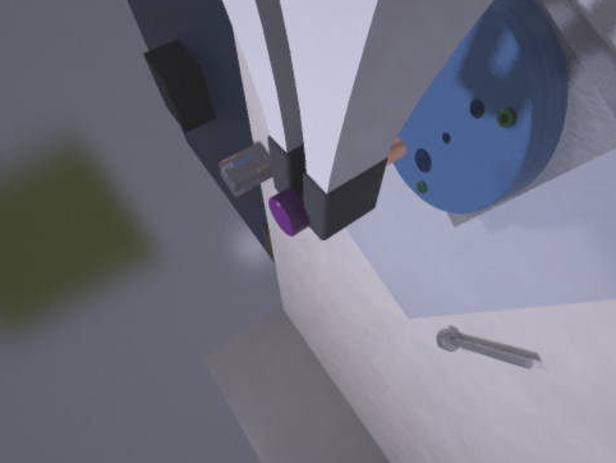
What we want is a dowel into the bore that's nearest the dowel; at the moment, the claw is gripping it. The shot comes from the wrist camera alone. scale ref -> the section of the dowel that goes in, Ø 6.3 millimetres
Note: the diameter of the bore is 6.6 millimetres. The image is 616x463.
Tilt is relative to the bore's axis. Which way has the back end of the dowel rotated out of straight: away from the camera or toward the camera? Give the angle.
Toward the camera, 5°
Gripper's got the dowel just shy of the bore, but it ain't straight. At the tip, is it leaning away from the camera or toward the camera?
Away
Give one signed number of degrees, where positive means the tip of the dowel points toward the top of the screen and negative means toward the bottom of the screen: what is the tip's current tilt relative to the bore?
8
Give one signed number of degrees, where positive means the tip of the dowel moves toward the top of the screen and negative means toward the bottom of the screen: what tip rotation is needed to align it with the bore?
-8
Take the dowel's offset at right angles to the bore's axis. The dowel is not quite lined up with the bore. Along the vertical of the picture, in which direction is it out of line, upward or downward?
Downward
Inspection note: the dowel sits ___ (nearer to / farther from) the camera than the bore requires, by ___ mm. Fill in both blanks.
Nearer to, 1.5 mm
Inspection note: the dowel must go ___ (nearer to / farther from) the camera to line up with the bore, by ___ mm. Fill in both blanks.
Farther from, 1.5 mm
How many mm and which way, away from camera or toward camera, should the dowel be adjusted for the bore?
1.5 mm away from the camera.
